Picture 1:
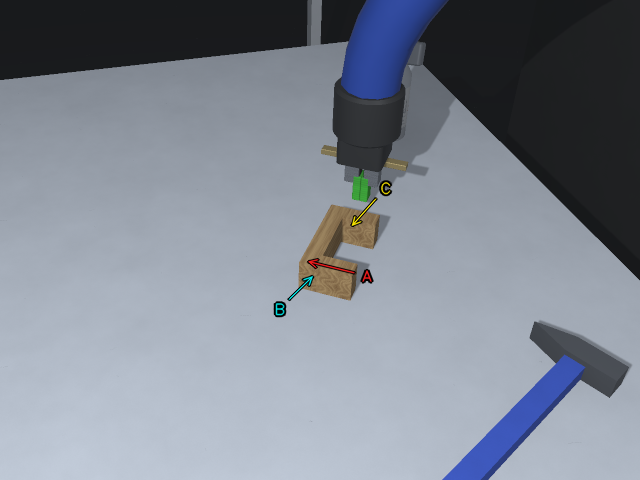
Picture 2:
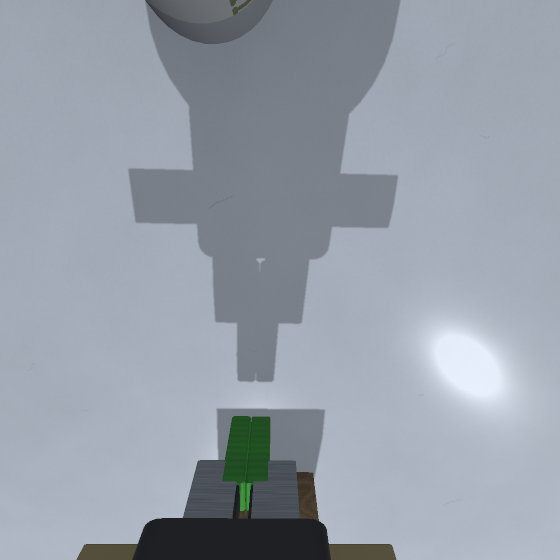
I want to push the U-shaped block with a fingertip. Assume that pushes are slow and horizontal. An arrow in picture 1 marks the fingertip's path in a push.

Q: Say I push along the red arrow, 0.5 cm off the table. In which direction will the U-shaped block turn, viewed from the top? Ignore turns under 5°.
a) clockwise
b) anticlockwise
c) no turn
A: a

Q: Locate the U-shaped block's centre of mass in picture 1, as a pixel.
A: (334, 248)
